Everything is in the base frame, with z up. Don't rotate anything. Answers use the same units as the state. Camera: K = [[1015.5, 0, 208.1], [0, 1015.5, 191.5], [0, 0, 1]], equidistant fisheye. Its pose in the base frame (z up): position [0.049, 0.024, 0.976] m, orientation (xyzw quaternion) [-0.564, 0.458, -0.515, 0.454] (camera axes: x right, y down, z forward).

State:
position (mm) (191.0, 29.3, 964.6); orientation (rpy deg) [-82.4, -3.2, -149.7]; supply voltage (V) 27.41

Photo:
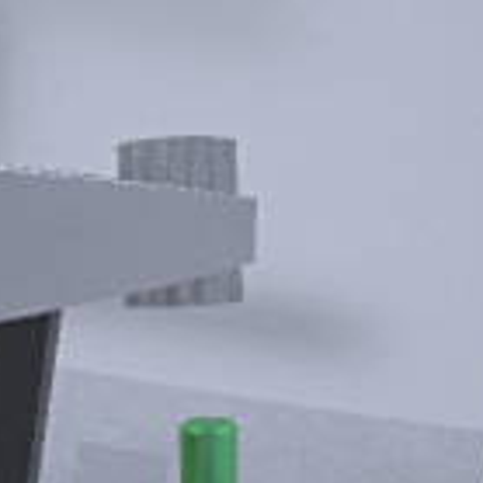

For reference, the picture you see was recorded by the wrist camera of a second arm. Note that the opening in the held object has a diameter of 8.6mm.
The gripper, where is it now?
(191.0, 29.3, 964.6)
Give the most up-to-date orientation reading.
[-82.4, -3.2, -149.7]
